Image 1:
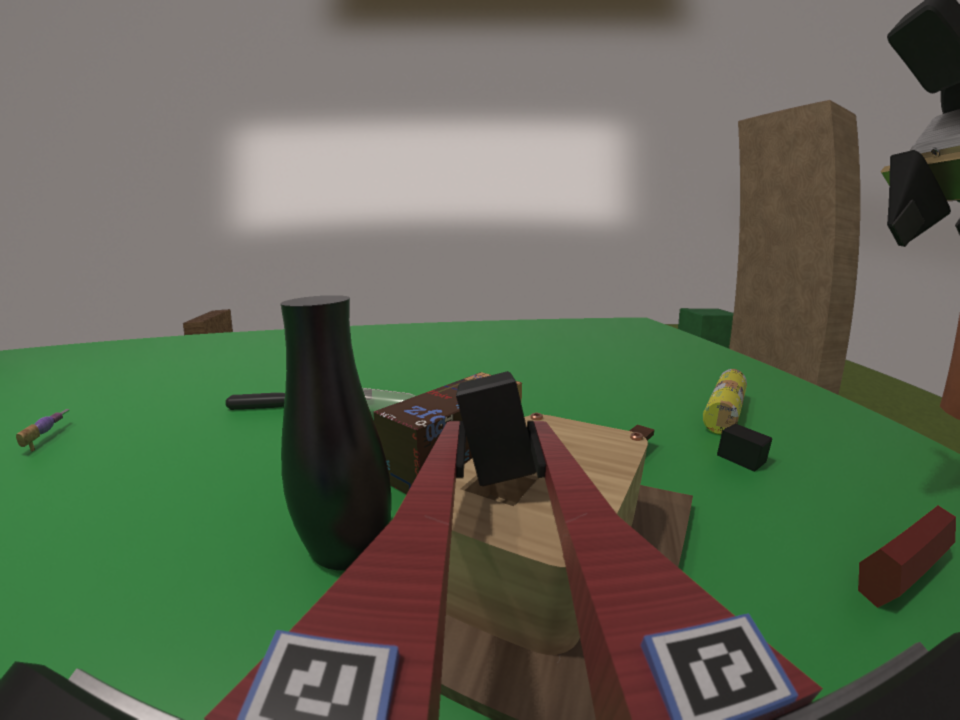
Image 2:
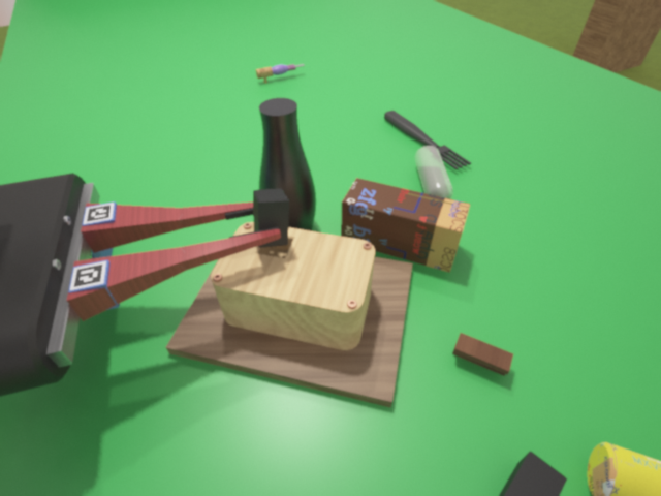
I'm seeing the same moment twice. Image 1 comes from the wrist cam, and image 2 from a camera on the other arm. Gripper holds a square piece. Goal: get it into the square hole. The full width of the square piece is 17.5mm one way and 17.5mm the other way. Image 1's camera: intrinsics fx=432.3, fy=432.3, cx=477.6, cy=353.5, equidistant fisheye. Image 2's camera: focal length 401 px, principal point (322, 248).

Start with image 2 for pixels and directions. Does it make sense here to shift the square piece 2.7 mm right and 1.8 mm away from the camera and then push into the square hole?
No. Swing the square piece's tail end 8° left and 15° towards the camera, pivoting on its tip. Turn it 33° clockwise, as seen from its tail end. Then make that move, and slide it straight in.
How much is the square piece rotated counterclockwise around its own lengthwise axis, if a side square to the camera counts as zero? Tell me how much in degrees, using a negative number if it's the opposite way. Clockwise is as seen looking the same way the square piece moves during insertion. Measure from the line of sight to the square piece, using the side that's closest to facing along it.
12
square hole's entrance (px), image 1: (501, 483)
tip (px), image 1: (506, 471)
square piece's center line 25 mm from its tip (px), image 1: (488, 396)
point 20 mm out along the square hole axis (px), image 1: (502, 428)
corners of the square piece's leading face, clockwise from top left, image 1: (482, 468), (527, 457), (534, 474), (483, 486)
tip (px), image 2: (270, 240)
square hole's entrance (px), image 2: (275, 245)
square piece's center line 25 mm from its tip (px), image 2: (270, 202)
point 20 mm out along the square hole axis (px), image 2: (272, 220)
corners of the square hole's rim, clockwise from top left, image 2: (267, 233), (293, 237), (284, 257), (257, 252)
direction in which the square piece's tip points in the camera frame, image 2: [-0.07, 0.87, 0.49]
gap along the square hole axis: 6.4 mm
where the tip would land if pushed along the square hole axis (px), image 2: (271, 247)
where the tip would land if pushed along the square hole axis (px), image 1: (506, 488)
